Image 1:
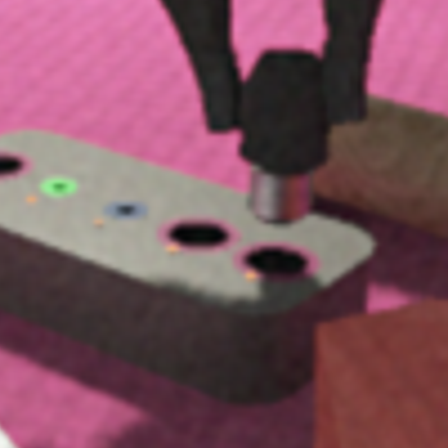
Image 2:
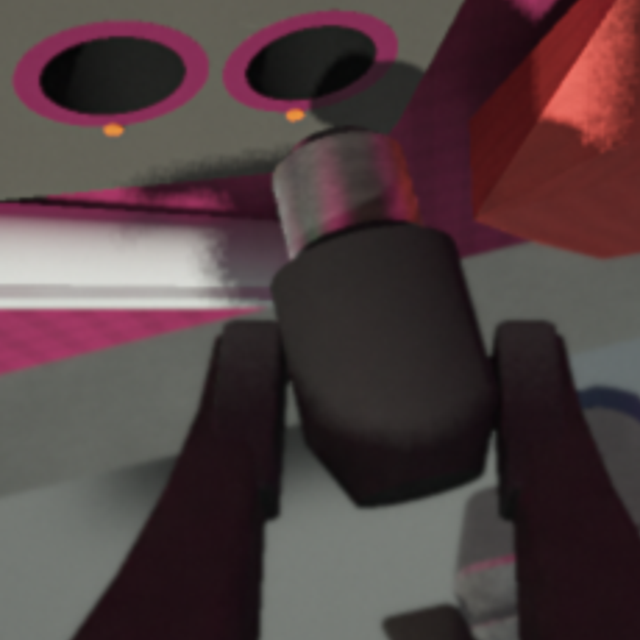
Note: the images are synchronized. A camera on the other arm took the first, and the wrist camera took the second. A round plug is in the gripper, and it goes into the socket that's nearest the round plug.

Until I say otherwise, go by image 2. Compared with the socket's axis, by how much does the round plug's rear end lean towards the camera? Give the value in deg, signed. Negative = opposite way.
+3
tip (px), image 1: (278, 217)
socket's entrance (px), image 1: (275, 261)
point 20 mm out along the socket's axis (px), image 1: (280, 178)
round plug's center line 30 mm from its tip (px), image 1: (287, 86)
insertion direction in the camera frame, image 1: [-0.01, 0.94, 0.35]
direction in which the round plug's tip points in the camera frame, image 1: [-0.03, 0.95, 0.30]
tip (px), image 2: (334, 151)
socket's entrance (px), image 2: (311, 65)
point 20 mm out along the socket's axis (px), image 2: (353, 232)
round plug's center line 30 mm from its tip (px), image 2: (402, 420)
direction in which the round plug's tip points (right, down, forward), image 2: [-0.24, -0.92, 0.31]
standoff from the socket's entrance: 10.7 mm
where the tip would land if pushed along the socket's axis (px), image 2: (312, 64)
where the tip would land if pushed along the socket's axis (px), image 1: (276, 260)
